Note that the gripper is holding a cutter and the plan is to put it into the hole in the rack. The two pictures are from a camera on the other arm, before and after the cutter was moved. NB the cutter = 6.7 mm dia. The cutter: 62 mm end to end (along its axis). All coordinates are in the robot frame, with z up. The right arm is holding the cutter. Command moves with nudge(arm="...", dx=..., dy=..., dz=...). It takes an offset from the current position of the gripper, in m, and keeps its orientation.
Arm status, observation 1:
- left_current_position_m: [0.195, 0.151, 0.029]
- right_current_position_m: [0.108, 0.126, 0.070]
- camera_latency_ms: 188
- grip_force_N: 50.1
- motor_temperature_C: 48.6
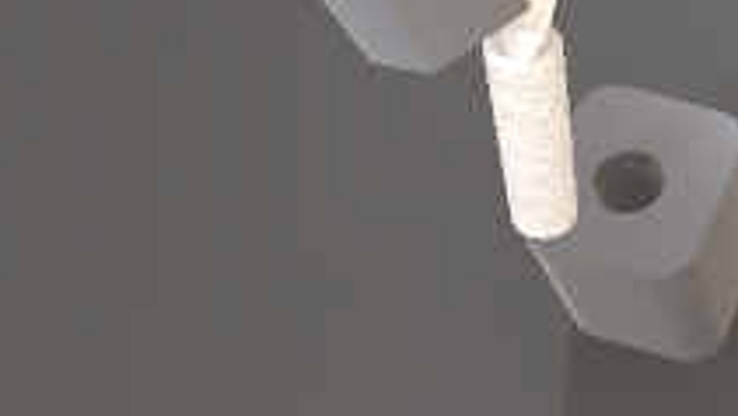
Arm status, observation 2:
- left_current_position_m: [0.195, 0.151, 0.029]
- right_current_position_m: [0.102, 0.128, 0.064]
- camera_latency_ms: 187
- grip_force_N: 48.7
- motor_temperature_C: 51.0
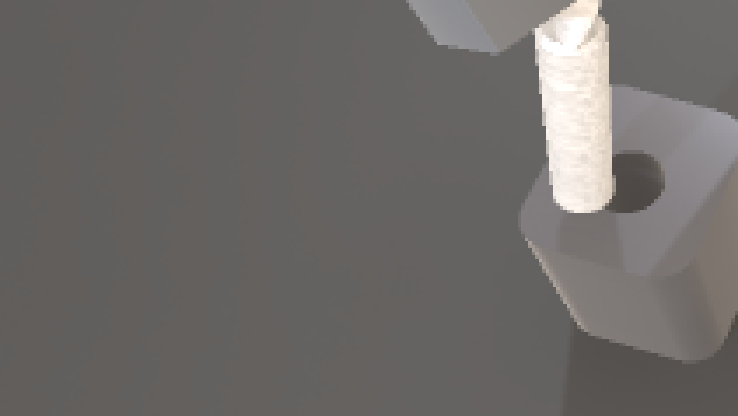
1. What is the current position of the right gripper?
[0.102, 0.128, 0.064]
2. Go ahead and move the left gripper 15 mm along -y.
nudge(arm="left", dx=0.000, dy=-0.015, dz=0.000)
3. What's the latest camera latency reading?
187 ms
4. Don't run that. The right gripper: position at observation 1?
[0.108, 0.126, 0.070]
